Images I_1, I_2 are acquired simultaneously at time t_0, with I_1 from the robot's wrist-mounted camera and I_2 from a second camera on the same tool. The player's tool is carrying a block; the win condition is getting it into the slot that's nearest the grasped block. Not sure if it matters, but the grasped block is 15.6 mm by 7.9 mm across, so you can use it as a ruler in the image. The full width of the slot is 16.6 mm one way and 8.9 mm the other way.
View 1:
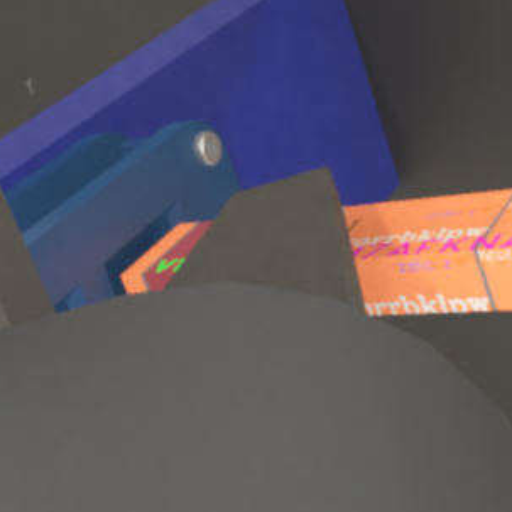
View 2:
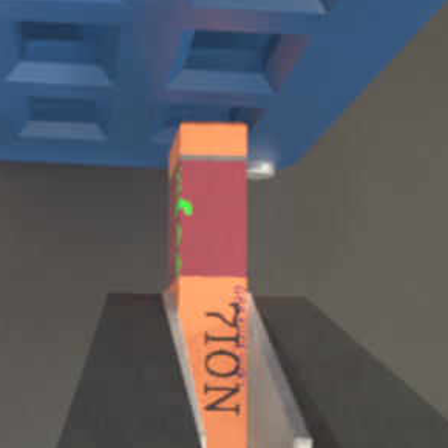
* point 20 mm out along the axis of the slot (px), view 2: (198, 280)

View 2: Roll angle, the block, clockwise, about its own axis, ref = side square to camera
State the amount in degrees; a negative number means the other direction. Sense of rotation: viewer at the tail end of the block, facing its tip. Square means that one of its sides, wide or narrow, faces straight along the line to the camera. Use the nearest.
7
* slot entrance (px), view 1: (156, 266)
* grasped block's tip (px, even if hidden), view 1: (157, 272)
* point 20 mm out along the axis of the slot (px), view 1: (266, 261)
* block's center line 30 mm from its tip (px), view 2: (204, 374)
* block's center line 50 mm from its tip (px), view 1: (471, 250)
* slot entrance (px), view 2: (203, 126)
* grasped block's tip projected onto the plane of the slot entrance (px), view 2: (206, 122)
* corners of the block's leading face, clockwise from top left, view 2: (184, 121), (242, 122), (225, 150), (173, 149)
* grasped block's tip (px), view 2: (205, 136)

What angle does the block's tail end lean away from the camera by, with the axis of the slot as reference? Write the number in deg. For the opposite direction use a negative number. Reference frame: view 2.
0
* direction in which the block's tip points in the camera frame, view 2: [0.02, -0.99, 0.14]

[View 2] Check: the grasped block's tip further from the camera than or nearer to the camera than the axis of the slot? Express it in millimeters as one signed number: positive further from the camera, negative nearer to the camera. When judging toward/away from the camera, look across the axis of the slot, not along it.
-2.2

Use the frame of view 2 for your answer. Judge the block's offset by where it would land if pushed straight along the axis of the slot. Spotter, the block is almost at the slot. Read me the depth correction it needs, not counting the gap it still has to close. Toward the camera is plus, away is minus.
-2.2 mm

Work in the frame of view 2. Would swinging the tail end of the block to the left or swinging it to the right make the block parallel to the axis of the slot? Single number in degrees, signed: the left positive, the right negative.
1
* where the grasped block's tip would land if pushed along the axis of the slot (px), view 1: (147, 273)
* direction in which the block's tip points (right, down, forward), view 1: [-0.78, 0.11, 0.62]

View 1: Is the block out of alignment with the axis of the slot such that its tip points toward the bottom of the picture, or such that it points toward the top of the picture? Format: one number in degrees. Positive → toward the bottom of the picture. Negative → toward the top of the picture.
1

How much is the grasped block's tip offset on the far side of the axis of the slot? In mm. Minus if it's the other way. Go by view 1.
-2.0
